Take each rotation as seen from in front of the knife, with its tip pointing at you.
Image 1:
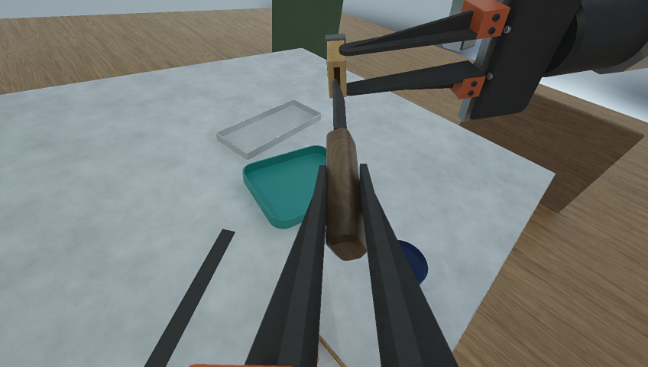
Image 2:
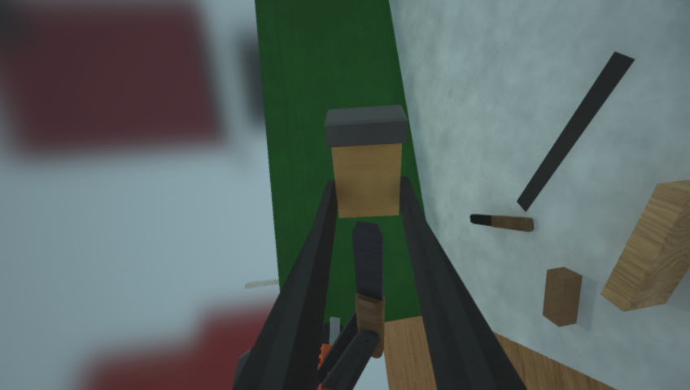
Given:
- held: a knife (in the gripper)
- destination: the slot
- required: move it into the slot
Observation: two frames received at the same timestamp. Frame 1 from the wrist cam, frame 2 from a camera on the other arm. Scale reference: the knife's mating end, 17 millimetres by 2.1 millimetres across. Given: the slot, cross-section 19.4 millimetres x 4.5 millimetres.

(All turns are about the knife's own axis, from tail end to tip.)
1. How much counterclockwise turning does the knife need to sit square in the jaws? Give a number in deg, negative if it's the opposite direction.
21
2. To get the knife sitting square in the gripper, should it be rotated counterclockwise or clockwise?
Counterclockwise
